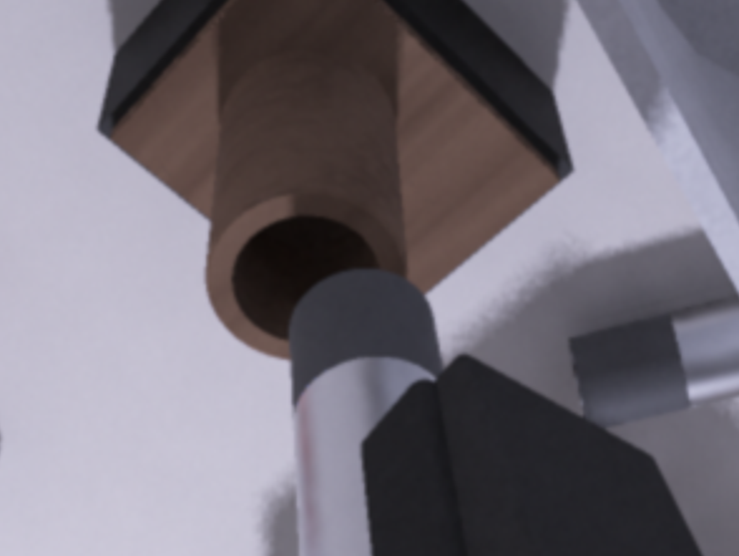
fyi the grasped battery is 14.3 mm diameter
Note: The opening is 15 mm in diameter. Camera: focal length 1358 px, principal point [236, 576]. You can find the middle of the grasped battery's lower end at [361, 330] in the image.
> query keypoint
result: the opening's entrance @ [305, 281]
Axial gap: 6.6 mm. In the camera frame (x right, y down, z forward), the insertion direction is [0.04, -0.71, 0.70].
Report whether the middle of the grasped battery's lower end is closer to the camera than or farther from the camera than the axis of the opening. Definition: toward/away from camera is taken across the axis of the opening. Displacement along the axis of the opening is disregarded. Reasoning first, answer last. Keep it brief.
Tip at [361, 330], opening at [305, 281]
Gap along the axis ≈ 6.6 mm
Pushed straight in, it lands at [359, 292]
Its miss has a component of 12.6 px farther from the camera
Scale that way ≈ 8.44 px/mm
Offset = 12.6 / 8.44 = 1.5 mm
Final answer: farther
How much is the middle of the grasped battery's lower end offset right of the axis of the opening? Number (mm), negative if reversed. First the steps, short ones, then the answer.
Tip at [361, 330], opening at [305, 281]
Gap along the axis ≈ 6.6 mm
Pushed straight in, it lands at [359, 292]
Its miss has a component of 53.9 px right
Scale that way ≈ 9.92 px/mm
Offset = 53.9 / 9.92 = 5.4 mm
Final answer: 5.4
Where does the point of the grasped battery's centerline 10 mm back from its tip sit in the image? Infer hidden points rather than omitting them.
[368, 391]
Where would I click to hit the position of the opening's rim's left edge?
[231, 283]
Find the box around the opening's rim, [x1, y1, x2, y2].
[231, 215, 380, 342]
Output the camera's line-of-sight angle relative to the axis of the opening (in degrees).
33°
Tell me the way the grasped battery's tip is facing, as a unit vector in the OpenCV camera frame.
[0.00, -0.70, 0.72]
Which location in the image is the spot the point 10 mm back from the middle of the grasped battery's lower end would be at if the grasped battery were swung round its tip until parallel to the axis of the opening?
[364, 393]
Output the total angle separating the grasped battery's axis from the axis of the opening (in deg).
3°
